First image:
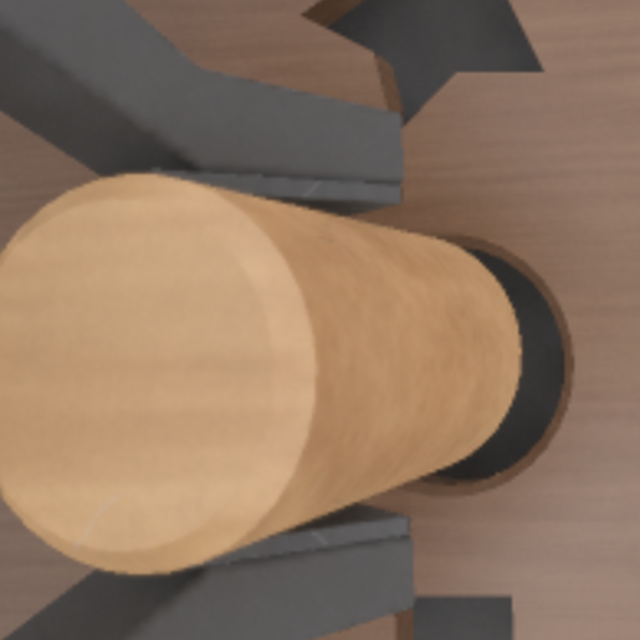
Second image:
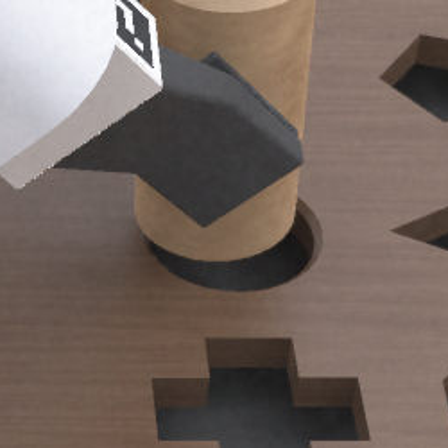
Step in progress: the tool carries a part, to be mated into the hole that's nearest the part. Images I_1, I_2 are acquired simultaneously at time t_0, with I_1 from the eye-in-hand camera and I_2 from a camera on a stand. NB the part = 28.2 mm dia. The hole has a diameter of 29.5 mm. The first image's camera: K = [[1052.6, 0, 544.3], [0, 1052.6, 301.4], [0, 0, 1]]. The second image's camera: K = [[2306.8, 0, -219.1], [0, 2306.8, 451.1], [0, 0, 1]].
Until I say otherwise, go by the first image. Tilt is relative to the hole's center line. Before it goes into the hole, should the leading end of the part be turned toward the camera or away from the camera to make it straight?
away

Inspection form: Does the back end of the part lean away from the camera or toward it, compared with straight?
The back end leans 3° away from the camera.

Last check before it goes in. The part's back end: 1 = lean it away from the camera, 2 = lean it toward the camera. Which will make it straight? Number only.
2

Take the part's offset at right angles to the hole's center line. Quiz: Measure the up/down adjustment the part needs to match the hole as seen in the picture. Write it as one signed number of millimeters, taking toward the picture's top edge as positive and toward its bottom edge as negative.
-1.8 mm

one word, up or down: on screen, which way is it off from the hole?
up

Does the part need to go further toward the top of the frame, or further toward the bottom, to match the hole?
Further toward the bottom

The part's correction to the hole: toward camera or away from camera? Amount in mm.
Toward camera, 3.2 mm.
